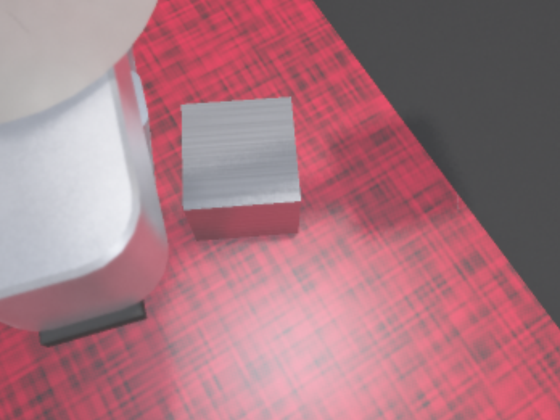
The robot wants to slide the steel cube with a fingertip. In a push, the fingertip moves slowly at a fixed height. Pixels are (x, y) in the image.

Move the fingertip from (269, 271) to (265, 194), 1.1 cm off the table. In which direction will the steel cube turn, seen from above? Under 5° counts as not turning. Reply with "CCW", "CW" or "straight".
CCW
